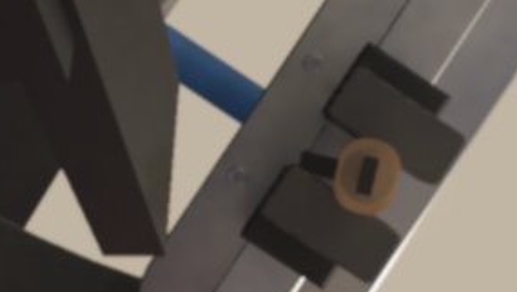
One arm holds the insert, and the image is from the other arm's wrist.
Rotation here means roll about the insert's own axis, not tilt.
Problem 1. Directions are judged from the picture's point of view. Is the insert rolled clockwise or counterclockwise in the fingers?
counterclockwise

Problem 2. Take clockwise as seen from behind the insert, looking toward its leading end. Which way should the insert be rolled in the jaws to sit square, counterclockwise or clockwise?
counterclockwise

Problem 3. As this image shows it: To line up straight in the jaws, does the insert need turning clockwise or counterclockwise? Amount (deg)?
20° clockwise

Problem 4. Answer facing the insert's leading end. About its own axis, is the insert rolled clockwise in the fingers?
no
